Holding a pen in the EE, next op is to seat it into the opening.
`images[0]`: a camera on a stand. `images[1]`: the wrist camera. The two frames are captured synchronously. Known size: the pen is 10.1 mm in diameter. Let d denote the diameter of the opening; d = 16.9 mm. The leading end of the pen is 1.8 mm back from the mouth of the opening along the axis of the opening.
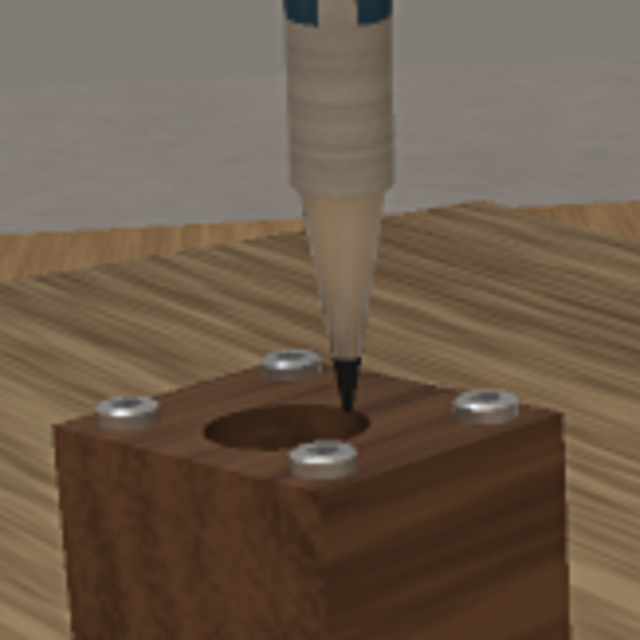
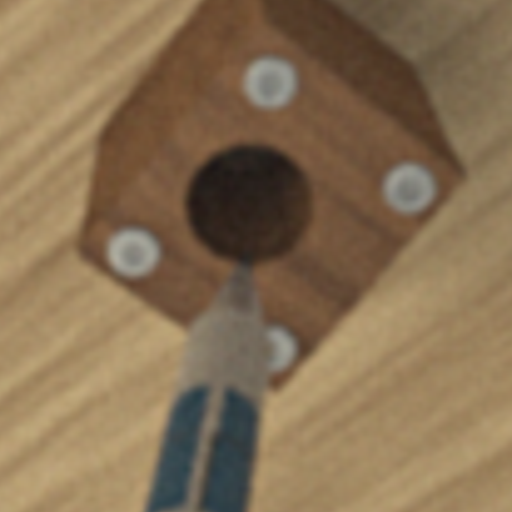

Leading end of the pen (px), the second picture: [246, 256]
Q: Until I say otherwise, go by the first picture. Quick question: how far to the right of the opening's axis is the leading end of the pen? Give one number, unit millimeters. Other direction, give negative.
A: 6.2
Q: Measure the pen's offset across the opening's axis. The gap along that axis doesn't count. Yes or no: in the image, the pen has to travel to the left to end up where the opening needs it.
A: Yes
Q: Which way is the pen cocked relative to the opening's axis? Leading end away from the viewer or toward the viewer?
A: Away
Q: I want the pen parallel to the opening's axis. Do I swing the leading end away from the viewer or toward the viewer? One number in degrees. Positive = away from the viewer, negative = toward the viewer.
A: -7
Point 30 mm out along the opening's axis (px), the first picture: [266, 128]
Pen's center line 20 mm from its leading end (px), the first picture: [343, 218]
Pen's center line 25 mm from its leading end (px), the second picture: [227, 353]
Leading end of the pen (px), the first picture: [347, 409]
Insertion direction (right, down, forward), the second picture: [0.01, -0.37, 0.93]
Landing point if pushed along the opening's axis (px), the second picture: [246, 250]
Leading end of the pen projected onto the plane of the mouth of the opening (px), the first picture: [348, 427]
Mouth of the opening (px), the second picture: [249, 205]
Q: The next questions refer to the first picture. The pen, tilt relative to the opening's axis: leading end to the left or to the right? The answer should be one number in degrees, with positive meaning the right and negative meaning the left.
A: -2
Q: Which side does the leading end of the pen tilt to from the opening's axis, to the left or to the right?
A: Left
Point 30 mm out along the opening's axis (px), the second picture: [257, 305]
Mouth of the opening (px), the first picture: [286, 426]
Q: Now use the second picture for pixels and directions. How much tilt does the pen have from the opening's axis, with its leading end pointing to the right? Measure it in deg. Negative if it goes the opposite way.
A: 7
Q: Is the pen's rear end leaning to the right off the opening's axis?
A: No
